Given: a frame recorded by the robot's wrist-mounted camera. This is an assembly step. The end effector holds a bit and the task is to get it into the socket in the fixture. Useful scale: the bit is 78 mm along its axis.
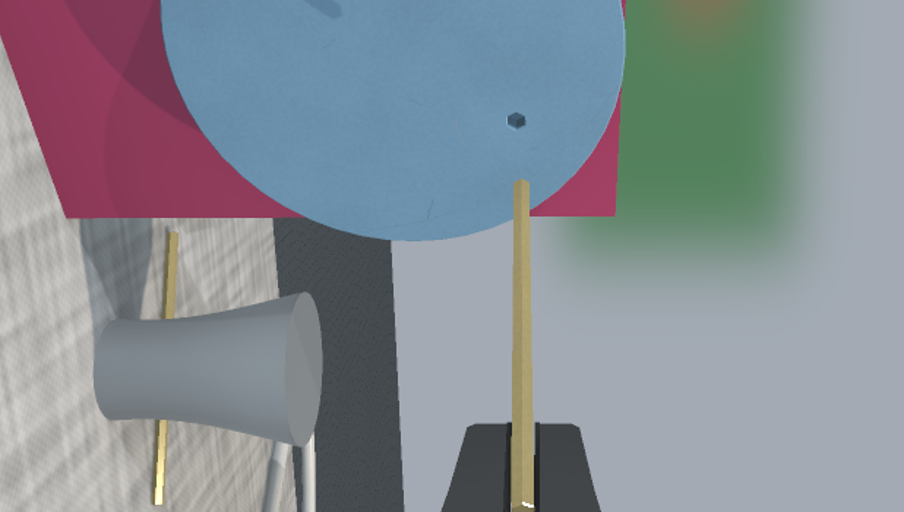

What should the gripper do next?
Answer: Shift the bit 1.6 mm left and 4.4 mm toward the camera. Then push it straight in.

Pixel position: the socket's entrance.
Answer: [515, 121]

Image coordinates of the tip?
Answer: [521, 185]

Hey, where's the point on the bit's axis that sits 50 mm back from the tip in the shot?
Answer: [522, 362]

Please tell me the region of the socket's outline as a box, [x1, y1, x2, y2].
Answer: [507, 113, 524, 129]

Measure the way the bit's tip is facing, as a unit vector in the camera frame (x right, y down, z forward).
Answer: [-0.02, -0.60, 0.80]

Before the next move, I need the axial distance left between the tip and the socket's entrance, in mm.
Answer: 17.3 mm

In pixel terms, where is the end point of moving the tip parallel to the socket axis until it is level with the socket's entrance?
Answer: [522, 140]
